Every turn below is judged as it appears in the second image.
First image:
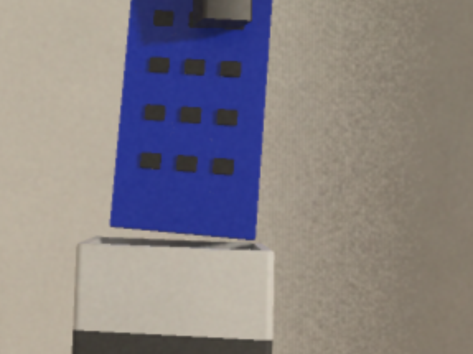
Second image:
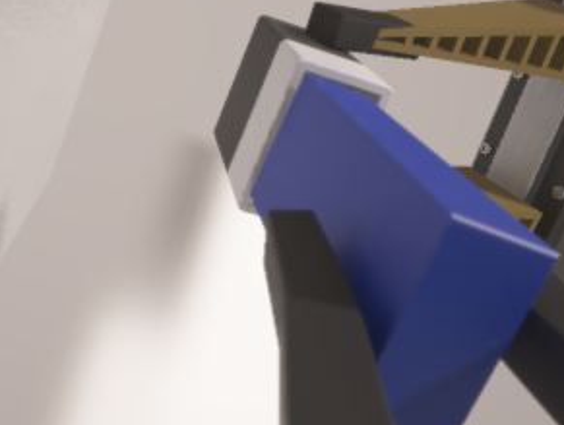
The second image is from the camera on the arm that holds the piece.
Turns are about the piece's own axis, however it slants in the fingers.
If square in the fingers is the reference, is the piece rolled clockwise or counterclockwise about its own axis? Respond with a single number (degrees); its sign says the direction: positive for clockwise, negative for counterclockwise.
21

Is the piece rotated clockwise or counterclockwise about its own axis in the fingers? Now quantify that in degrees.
21° clockwise
